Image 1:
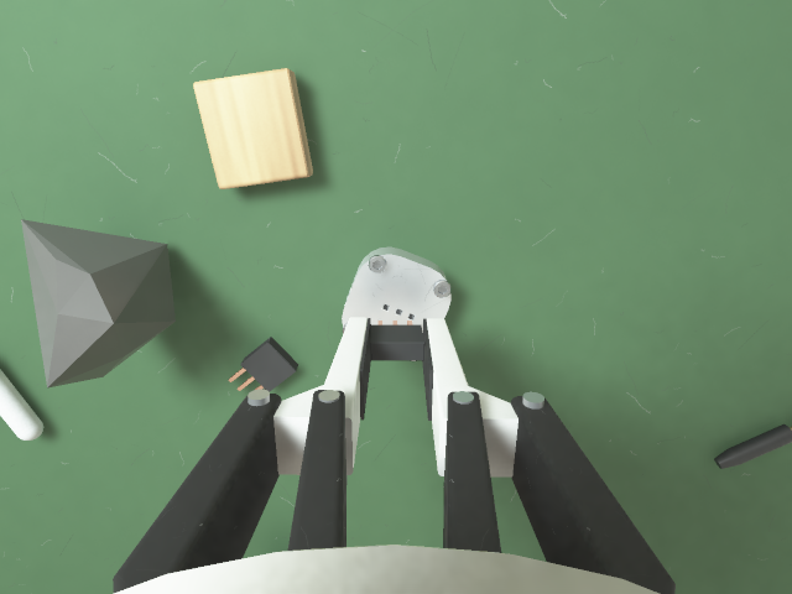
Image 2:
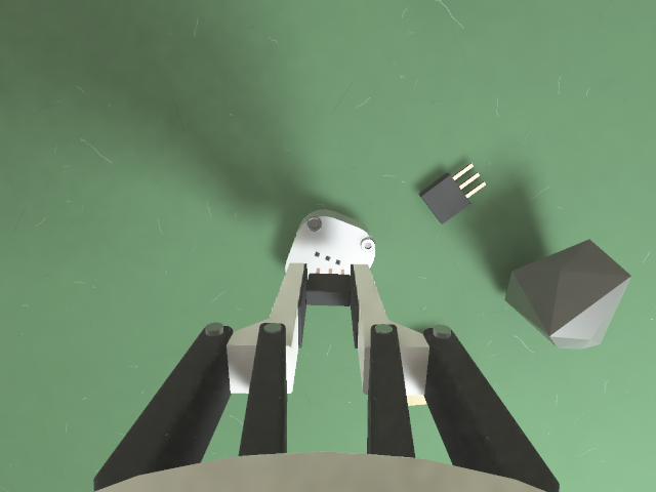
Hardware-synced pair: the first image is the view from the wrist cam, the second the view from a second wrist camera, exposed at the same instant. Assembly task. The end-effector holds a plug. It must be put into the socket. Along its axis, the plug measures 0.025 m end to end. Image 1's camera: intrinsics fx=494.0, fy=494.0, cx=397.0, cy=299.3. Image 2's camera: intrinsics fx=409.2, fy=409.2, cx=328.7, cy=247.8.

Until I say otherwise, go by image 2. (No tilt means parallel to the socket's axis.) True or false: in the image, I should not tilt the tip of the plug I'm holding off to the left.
False
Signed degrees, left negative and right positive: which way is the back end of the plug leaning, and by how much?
-1.6°
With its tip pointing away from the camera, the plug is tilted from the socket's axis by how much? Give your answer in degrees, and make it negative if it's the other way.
-1.4
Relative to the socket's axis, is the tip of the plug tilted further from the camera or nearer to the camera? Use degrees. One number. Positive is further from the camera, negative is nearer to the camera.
-1.4
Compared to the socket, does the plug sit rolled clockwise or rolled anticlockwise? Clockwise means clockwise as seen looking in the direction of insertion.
Anticlockwise
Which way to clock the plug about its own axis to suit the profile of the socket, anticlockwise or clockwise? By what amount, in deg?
21.1° clockwise
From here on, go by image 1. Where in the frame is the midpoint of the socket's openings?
(398, 312)
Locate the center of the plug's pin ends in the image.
(394, 322)
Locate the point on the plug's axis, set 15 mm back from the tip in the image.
(396, 339)
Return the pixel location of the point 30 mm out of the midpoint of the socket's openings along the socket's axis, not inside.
(399, 345)
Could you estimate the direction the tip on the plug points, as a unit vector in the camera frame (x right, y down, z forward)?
[-0.04, -0.30, 0.95]
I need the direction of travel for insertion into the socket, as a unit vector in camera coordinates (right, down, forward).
[-0.01, -0.32, 0.95]
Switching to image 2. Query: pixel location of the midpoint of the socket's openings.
(327, 258)
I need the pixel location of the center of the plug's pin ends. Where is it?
(330, 270)
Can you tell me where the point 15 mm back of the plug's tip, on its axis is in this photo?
(328, 286)
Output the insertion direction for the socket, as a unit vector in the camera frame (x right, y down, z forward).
[0.02, -0.34, 0.94]
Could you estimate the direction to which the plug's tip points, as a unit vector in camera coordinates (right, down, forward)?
[0.04, -0.36, 0.93]
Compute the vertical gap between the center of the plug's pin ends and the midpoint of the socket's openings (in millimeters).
11.8
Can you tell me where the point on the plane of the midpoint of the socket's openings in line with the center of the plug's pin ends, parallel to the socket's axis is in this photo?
(330, 259)
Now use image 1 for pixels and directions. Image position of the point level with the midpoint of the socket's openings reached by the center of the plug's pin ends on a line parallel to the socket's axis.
(394, 310)
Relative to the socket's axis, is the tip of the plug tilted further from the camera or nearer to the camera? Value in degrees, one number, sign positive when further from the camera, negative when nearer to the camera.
1.3
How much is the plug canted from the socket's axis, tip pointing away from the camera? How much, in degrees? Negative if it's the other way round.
1.3
